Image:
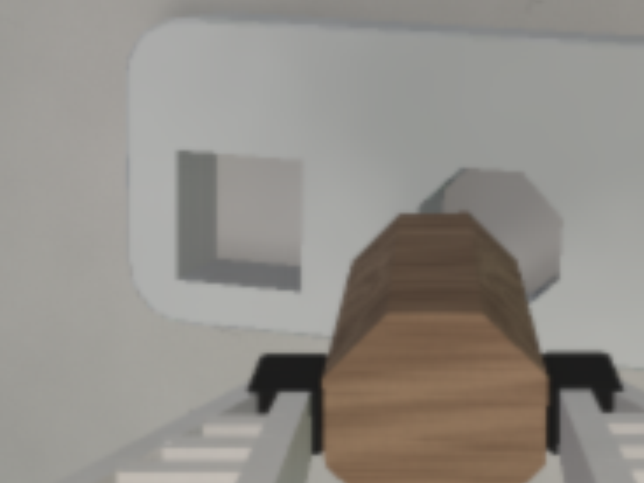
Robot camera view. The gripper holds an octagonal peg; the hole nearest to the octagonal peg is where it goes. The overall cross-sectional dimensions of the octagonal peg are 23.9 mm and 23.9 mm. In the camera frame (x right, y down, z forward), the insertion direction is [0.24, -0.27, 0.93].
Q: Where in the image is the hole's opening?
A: (488, 243)

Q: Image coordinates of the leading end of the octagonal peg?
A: (434, 294)

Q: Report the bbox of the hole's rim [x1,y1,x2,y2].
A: [416, 168, 562, 316]

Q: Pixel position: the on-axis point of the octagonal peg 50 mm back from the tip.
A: (434, 389)

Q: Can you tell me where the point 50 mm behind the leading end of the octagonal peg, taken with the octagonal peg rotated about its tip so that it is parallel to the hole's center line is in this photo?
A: (335, 387)

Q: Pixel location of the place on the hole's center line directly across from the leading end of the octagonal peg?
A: (433, 294)

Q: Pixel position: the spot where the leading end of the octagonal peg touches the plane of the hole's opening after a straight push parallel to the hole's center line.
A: (489, 243)

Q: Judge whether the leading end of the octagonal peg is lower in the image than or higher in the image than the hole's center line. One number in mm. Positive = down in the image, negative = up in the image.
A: 0.0

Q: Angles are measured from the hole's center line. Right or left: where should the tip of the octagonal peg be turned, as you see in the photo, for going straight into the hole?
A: right

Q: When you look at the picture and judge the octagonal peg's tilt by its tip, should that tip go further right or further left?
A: The tip should go further right.
